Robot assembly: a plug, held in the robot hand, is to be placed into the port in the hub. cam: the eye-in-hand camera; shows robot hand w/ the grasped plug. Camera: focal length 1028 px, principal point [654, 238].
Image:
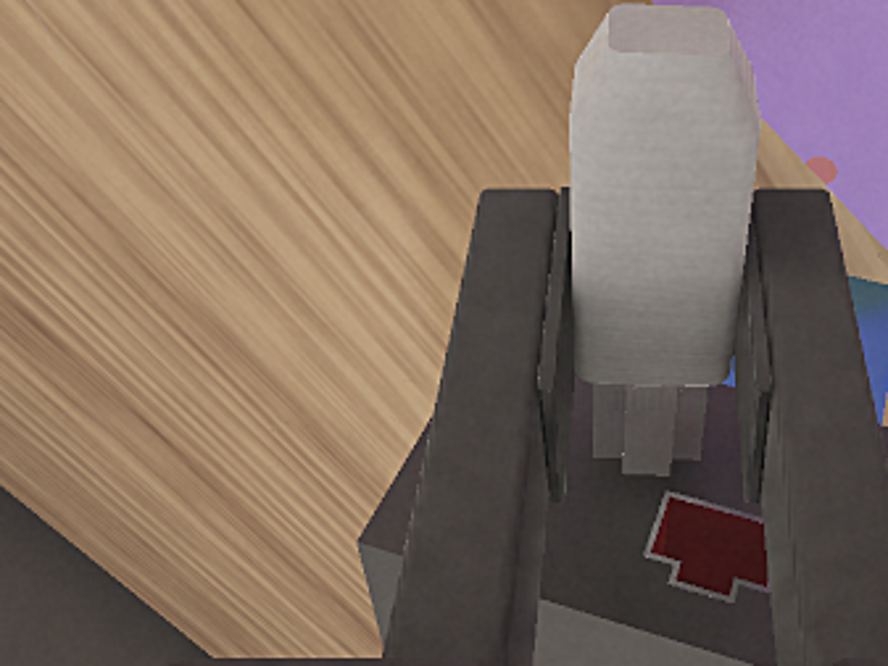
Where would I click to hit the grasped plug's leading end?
[646, 436]
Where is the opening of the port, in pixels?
[716, 540]
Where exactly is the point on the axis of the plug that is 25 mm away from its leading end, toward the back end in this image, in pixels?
[655, 267]
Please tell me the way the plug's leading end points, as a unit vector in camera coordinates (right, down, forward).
[-0.04, 0.77, 0.64]
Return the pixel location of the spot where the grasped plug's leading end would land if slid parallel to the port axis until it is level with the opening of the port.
[645, 449]
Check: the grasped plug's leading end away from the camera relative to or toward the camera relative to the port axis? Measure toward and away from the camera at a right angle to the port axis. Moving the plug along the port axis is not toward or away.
Away
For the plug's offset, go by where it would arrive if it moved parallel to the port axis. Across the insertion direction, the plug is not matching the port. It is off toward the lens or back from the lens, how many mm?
Back from the lens, 10.4 mm.
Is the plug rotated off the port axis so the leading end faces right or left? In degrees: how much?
Right, 1°
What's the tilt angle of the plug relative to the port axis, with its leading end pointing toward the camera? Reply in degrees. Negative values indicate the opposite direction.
+1
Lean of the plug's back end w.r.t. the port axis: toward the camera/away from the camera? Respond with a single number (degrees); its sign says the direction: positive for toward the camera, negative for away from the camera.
-1
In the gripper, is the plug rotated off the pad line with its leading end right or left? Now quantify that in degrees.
Left, 2°
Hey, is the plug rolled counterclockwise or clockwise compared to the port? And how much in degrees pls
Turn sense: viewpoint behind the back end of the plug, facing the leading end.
Counterclockwise, 17°
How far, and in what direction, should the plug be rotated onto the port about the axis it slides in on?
17 degrees clockwise
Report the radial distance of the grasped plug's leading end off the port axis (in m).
0.0135 m
